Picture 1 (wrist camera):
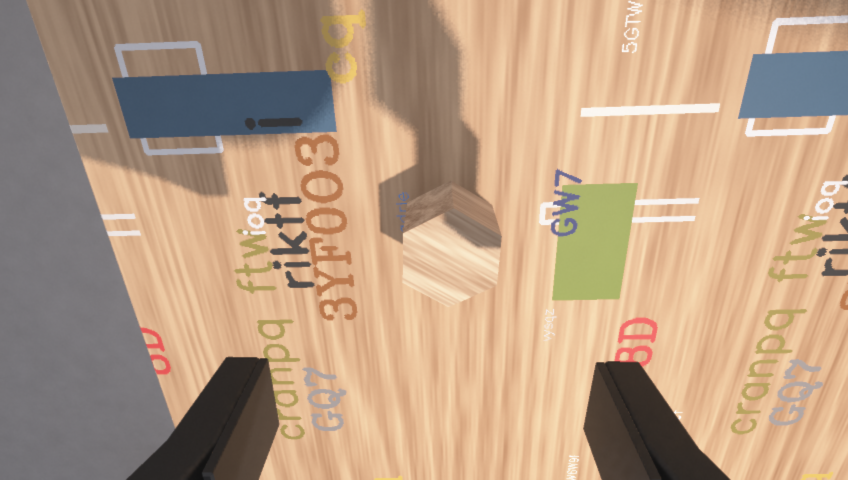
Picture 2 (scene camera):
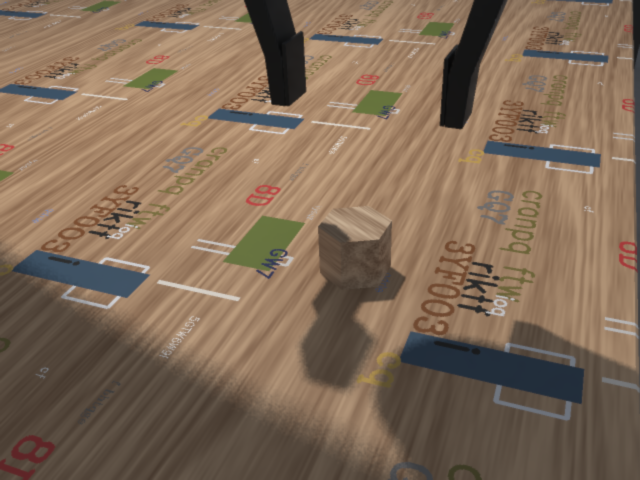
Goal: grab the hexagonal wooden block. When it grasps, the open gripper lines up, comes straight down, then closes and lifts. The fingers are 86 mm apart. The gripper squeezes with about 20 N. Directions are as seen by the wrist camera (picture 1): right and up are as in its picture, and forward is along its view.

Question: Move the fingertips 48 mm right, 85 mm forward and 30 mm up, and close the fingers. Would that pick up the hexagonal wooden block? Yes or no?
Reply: No
